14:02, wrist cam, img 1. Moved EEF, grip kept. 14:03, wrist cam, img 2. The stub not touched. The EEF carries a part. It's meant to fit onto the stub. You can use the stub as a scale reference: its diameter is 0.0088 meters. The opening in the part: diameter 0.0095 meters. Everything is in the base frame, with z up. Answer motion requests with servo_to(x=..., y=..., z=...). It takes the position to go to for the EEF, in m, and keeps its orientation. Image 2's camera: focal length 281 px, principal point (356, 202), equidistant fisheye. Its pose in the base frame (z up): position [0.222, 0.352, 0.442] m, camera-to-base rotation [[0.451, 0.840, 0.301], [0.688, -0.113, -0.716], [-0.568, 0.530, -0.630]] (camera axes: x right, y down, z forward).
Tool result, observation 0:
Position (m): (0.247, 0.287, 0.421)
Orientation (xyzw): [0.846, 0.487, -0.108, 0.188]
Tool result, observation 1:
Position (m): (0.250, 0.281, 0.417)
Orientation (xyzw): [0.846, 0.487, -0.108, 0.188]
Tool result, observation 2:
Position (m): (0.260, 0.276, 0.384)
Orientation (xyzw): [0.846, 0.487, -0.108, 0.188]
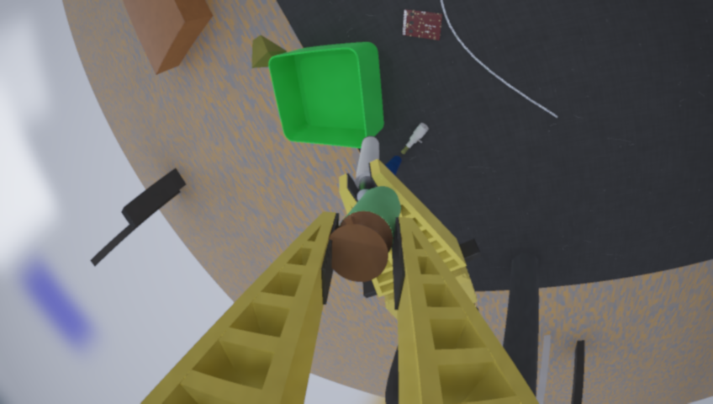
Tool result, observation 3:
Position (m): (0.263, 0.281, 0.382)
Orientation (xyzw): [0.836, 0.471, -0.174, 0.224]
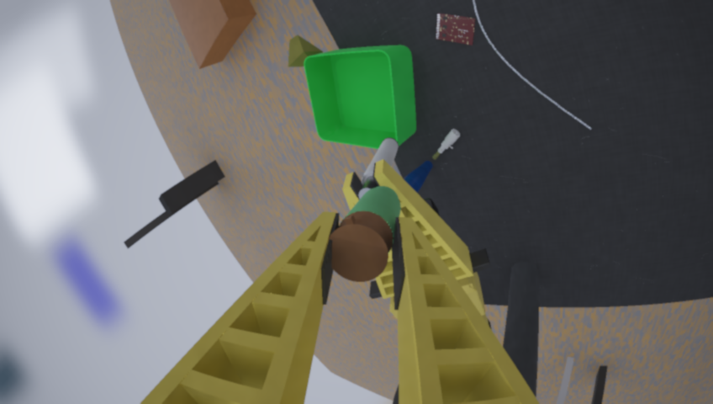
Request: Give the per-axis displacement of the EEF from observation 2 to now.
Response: (0.003, 0.005, -0.002)
